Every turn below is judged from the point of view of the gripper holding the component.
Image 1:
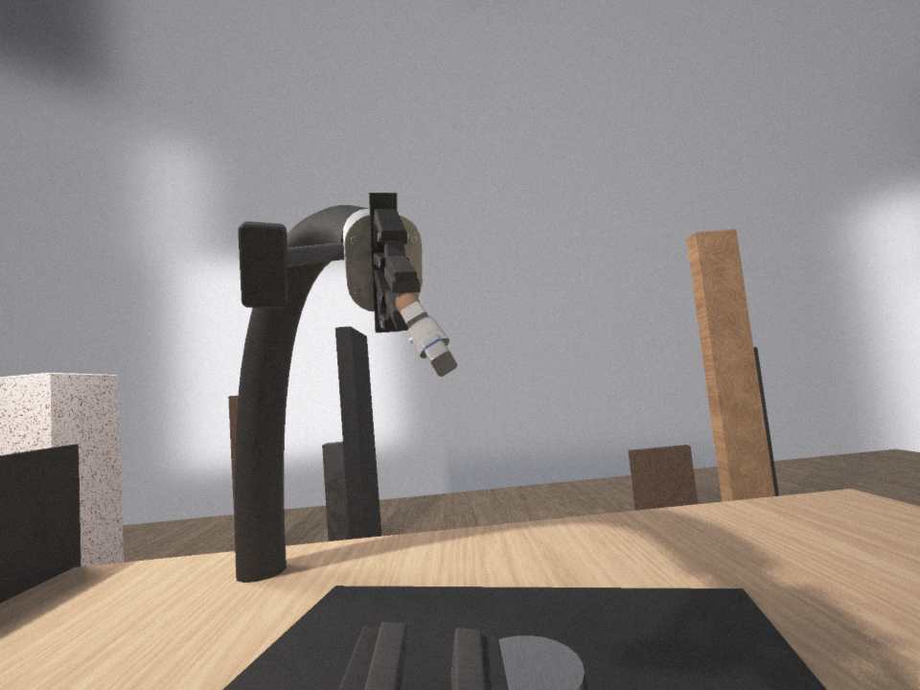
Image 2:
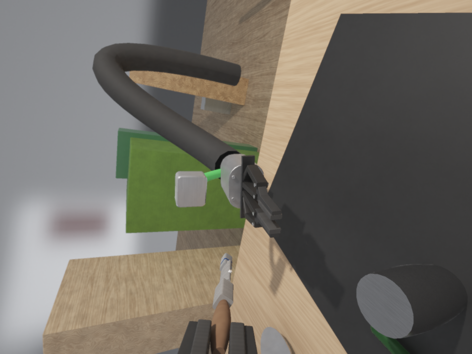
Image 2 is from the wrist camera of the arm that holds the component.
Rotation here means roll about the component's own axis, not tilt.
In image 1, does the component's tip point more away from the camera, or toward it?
Toward
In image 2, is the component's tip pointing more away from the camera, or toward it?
Away
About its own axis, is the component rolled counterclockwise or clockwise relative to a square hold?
Clockwise
